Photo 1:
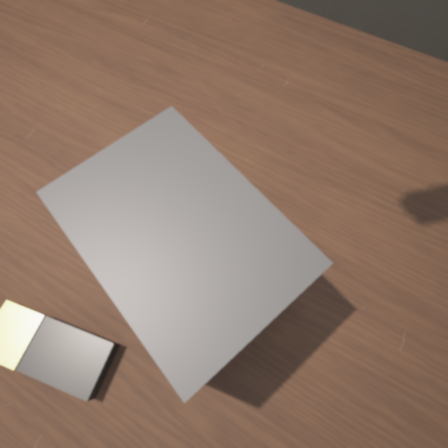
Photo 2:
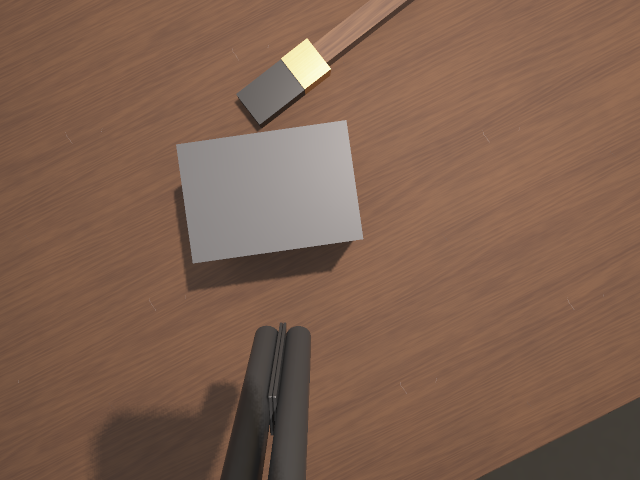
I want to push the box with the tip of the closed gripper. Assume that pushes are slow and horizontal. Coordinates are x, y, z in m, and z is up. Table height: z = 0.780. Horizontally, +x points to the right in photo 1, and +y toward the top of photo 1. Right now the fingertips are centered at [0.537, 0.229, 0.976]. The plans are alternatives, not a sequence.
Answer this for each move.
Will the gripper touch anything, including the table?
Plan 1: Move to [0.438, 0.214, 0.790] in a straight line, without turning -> Yes
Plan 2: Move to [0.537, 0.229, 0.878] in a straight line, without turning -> No
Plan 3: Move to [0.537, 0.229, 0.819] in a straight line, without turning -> No
